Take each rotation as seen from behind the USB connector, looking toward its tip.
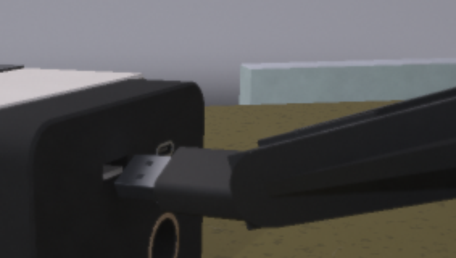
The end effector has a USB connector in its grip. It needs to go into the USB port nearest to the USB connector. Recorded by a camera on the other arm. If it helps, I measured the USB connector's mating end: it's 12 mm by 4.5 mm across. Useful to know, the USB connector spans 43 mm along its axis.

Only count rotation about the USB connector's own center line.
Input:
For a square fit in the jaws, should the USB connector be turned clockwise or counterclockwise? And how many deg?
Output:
Clockwise, 26°
